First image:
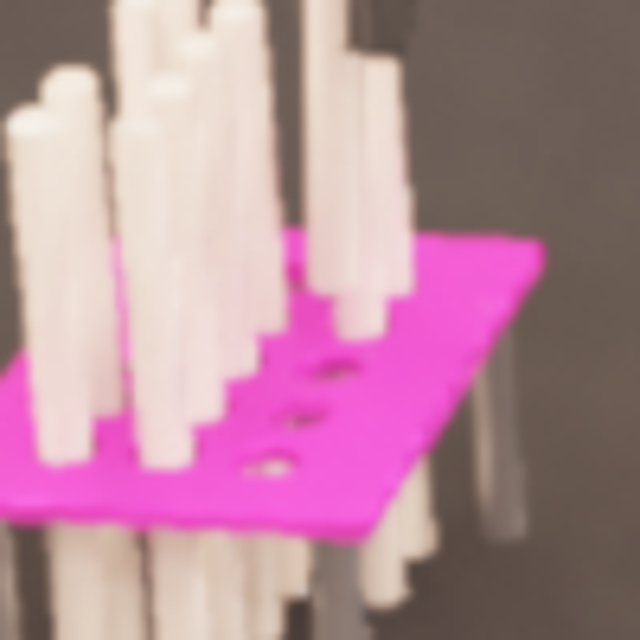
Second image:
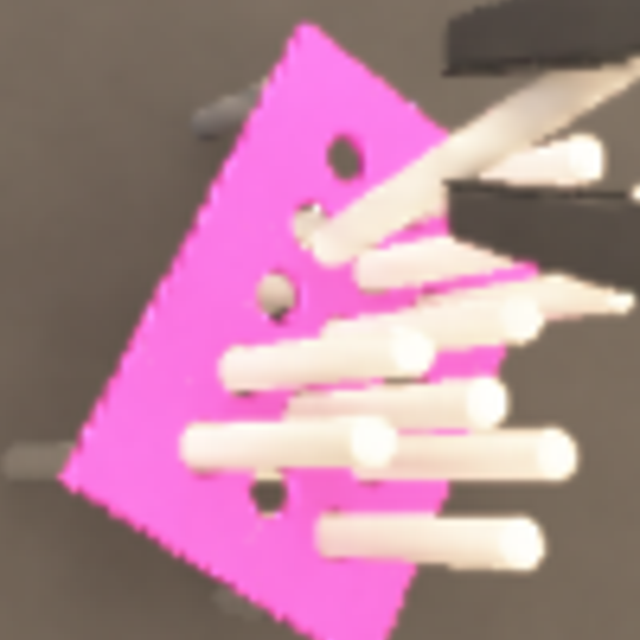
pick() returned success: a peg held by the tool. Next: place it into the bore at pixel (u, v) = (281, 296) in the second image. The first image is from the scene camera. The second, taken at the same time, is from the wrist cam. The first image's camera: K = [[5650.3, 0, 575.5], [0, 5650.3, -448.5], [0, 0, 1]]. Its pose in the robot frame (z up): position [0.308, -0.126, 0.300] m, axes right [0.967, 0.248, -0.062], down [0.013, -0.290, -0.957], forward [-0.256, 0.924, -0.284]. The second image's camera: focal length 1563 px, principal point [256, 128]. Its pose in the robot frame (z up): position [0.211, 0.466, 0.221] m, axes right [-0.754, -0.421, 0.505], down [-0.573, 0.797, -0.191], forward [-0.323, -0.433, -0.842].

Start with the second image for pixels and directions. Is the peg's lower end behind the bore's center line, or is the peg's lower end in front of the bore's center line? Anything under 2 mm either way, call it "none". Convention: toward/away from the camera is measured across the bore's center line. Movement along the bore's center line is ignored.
none
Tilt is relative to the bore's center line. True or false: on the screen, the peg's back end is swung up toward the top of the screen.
True
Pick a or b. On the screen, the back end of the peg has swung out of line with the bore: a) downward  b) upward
b
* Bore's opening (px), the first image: [329, 366]
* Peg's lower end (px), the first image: [333, 287]
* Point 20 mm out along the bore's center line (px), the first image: [315, 191]
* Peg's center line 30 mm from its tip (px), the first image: [334, 44]
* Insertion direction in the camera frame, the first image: [0.06, 0.96, 0.28]
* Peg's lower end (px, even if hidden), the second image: [326, 248]
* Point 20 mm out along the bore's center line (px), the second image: [369, 279]
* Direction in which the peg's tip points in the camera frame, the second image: [-0.47, 0.39, 0.79]
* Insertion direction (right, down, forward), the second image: [-0.51, 0.19, 0.84]
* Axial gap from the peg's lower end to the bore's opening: 11.0 mm
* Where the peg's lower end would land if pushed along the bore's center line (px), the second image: [280, 259]
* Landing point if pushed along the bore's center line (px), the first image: [341, 384]
